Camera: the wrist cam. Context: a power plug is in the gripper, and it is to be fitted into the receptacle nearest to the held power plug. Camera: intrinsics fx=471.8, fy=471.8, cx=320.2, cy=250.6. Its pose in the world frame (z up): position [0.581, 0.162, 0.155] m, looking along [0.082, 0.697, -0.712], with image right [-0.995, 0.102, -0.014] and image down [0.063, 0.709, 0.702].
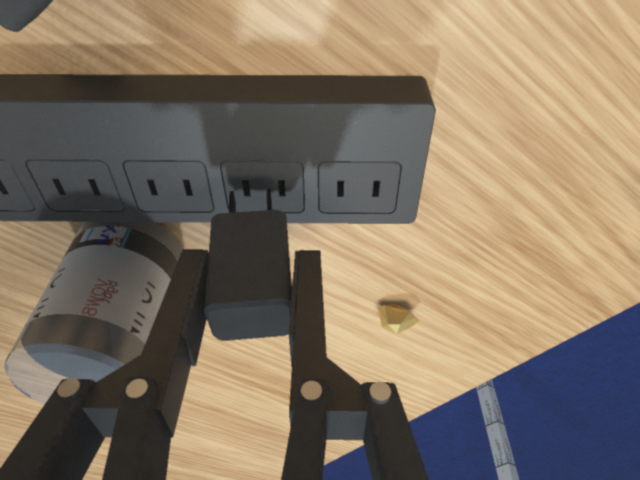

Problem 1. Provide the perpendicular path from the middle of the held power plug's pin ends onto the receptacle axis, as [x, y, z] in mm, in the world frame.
[-4.2, 0.1, 0.0]
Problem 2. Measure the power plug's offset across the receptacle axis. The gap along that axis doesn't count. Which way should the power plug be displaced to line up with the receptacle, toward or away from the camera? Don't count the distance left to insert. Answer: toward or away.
toward
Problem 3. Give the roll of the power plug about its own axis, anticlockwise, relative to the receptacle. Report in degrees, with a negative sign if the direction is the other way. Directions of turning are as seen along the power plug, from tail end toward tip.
0
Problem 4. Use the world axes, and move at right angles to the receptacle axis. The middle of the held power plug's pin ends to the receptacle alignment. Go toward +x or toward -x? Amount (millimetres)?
-x, 4.2 mm
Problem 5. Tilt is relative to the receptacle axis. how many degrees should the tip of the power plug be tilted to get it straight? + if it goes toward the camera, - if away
-3°
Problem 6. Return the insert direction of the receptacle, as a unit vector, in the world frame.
[0.00, 0.00, -1.00]
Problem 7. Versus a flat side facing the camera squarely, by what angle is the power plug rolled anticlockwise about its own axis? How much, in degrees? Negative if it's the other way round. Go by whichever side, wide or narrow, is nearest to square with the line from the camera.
6
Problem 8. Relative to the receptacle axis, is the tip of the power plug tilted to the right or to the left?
Left
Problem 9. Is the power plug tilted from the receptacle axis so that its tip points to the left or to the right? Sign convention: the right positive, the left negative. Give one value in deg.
-7
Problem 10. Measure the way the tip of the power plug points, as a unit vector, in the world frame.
[0.10, -0.10, -0.99]
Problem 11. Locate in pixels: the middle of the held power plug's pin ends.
(251, 195)
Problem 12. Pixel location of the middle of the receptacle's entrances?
(264, 188)
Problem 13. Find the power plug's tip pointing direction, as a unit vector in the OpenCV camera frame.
[-0.10, -0.76, 0.64]
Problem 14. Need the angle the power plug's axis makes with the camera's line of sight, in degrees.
43 degrees
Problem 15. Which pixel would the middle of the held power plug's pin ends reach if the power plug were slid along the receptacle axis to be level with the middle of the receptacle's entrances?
(252, 188)
